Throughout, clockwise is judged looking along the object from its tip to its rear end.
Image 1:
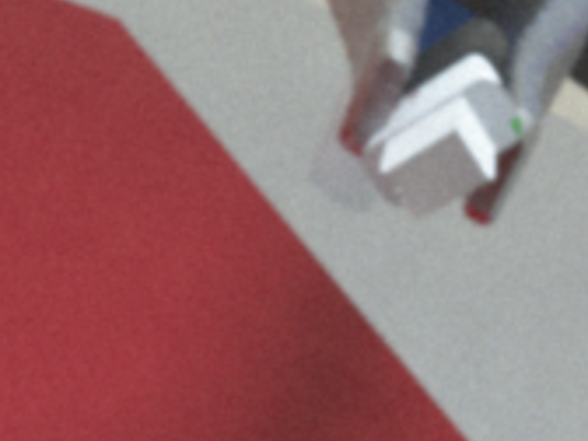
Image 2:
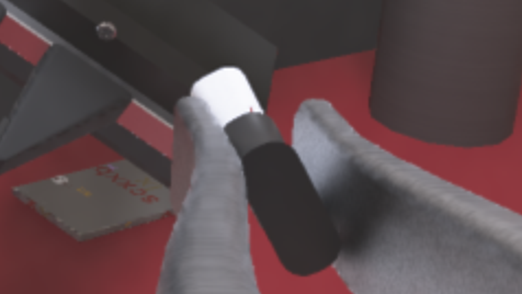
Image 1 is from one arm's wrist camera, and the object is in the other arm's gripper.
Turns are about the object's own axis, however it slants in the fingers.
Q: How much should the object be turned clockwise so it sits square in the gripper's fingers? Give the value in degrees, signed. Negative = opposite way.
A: -29.3
